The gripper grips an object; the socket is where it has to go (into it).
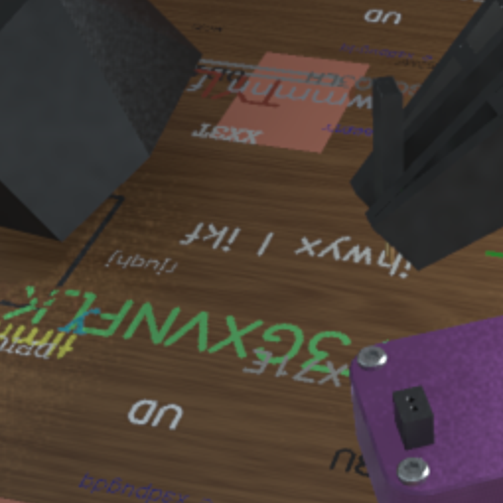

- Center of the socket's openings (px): (412, 403)
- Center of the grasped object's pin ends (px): (389, 259)
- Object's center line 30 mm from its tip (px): (387, 109)
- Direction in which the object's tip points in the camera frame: [-0.05, 0.75, 0.66]
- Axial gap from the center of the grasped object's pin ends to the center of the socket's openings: 34.1 mm
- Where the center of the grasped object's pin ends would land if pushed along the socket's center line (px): (399, 391)
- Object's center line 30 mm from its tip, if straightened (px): (377, 115)

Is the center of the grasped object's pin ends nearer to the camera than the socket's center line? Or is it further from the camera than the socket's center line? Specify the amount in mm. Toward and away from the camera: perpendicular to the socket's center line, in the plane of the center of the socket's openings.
Further, 3.5 mm

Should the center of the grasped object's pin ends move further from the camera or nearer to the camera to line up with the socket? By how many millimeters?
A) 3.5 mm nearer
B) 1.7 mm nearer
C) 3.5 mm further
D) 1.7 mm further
A

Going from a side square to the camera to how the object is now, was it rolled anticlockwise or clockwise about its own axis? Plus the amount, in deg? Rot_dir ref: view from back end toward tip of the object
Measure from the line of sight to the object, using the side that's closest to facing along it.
Can't tell exactly from this view: somewhere between 10° clockwise and 25° anticlockwise. A closer look or another angle would help.

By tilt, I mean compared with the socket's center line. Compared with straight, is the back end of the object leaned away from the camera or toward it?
Away from the camera

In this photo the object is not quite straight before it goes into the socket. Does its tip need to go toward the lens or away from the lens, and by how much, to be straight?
Away from the lens, 3°

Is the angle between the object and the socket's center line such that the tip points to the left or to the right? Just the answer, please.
Left

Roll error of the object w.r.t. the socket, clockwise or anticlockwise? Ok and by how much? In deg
Can't tell exactly from this view: somewhere between 26° clockwise and 9° anticlockwise. A closer look or another angle would help.
